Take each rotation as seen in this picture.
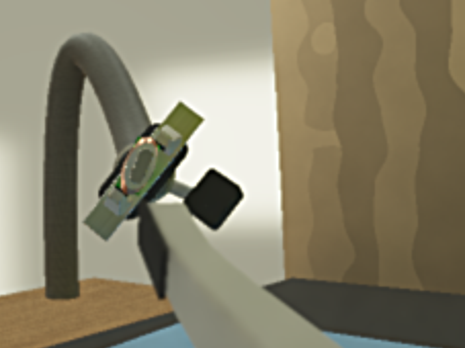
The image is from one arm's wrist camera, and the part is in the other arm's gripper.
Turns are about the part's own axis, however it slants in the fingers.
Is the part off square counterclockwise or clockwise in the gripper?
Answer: Counterclockwise

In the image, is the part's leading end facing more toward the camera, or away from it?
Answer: Toward
